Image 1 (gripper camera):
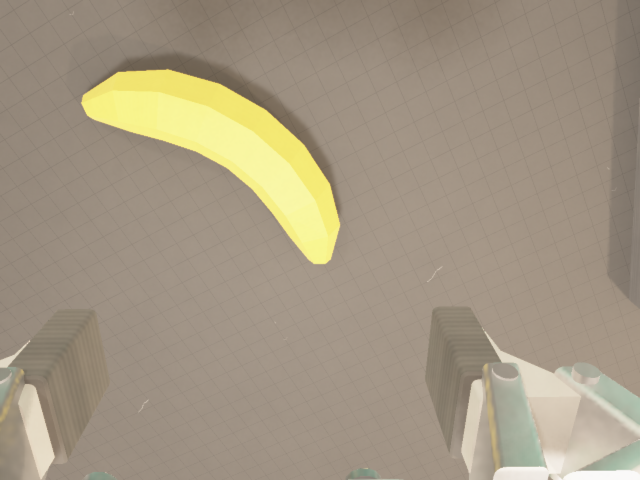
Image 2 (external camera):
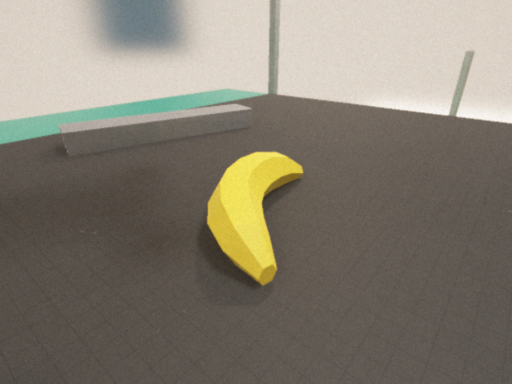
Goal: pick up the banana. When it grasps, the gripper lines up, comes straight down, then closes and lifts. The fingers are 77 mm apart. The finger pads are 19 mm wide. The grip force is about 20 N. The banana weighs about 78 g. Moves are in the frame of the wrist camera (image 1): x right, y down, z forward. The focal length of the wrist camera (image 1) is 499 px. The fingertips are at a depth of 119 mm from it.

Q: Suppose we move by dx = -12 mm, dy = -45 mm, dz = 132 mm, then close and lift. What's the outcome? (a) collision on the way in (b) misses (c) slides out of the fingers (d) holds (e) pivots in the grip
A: d

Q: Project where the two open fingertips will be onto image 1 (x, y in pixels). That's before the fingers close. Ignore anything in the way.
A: [195, 202] and [348, 201]

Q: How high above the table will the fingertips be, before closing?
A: 10 mm
